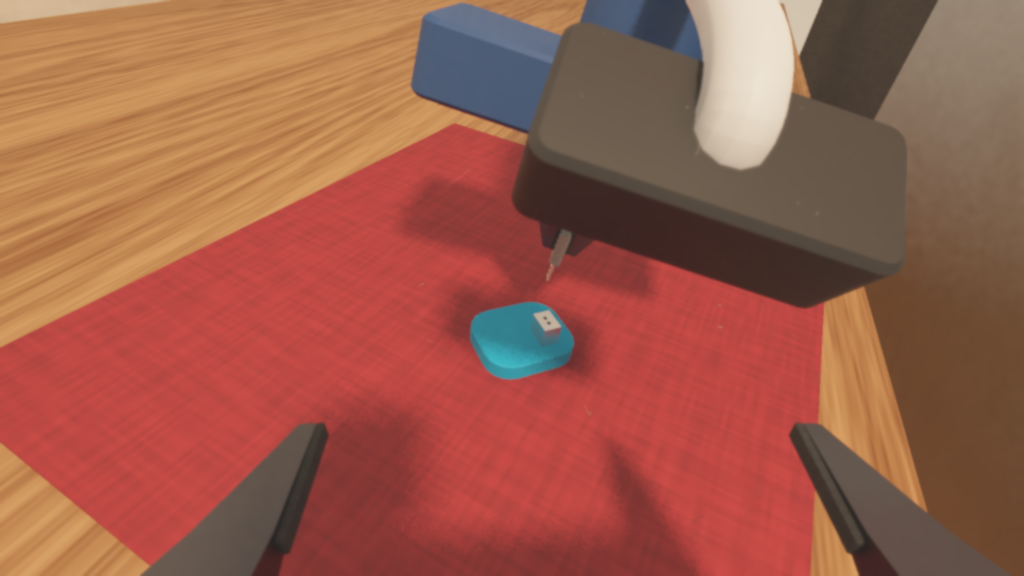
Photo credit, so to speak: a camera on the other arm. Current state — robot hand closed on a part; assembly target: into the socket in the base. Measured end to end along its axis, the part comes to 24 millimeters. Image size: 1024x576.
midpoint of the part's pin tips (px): (548,277)
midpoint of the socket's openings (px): (547,320)
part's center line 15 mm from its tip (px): (559,249)
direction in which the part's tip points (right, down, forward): [-0.28, 0.80, 0.53]
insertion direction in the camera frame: [-0.11, 0.80, 0.60]
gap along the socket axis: 22 mm
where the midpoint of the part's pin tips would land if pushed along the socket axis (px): (540,315)

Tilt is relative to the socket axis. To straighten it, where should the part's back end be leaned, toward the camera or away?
It should be leaned toward the camera.

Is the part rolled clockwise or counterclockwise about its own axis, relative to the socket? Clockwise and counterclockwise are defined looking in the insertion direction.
clockwise

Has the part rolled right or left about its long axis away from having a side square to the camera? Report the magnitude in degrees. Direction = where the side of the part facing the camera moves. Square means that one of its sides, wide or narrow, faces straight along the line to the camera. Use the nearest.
Unclear from this view: probably between 23° left and 10° right. I'd look again from closer, or from another side.

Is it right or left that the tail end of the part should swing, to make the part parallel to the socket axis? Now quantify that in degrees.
9° left

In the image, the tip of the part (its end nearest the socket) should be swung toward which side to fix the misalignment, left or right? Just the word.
right

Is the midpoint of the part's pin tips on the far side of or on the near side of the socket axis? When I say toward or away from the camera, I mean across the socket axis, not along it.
far side

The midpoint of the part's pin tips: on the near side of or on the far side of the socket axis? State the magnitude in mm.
3 mm to the far side
